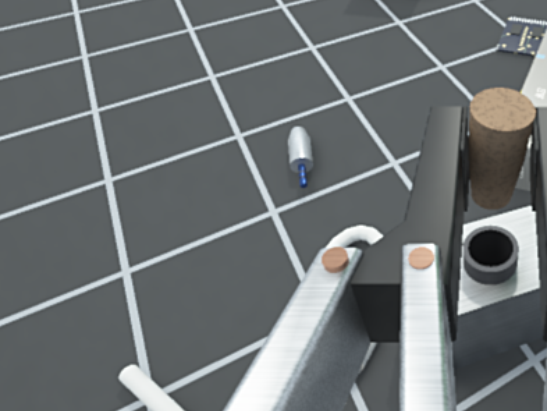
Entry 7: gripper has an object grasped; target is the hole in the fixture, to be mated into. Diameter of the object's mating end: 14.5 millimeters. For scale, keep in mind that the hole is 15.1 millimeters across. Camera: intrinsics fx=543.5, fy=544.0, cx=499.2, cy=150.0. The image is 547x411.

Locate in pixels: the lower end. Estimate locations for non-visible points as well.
(491, 194)

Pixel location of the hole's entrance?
(490, 247)

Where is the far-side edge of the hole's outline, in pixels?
(491, 229)

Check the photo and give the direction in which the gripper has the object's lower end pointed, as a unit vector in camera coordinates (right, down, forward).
[-0.10, 0.71, 0.70]

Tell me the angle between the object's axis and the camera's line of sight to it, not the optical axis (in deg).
41 deg

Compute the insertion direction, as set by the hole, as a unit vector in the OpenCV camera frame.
[-0.03, 0.72, 0.69]

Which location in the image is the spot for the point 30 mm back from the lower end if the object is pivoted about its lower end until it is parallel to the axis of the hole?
(493, 109)

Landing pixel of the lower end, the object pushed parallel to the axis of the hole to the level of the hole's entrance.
(489, 269)

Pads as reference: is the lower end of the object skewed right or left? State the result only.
Left

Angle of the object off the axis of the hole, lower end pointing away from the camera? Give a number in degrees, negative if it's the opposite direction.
1

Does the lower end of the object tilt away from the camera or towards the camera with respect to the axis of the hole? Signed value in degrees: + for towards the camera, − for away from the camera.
-1

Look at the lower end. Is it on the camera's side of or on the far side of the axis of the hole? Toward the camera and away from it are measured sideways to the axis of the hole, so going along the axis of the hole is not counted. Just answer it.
Camera's side
